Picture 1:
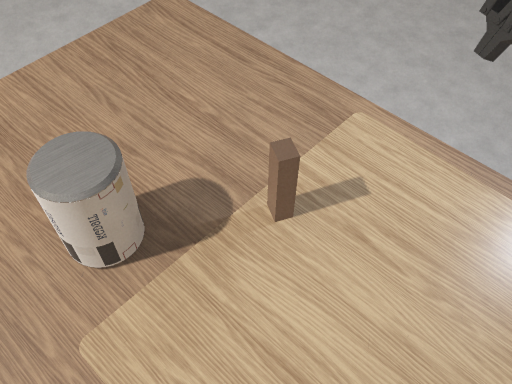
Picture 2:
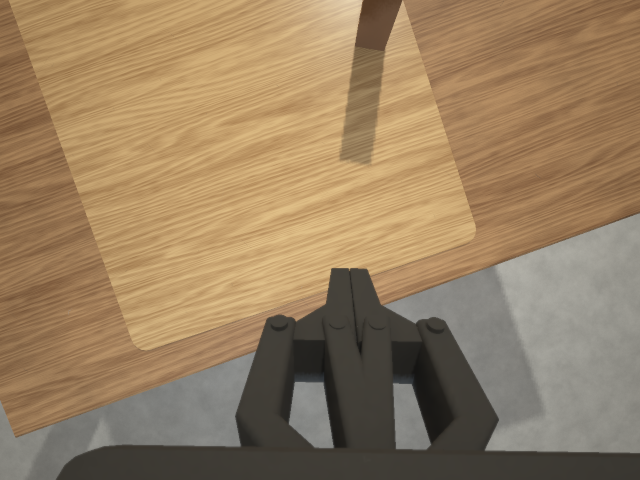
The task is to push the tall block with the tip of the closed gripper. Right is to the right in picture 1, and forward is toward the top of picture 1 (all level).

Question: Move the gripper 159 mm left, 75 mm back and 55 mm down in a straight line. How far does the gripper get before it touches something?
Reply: All the way
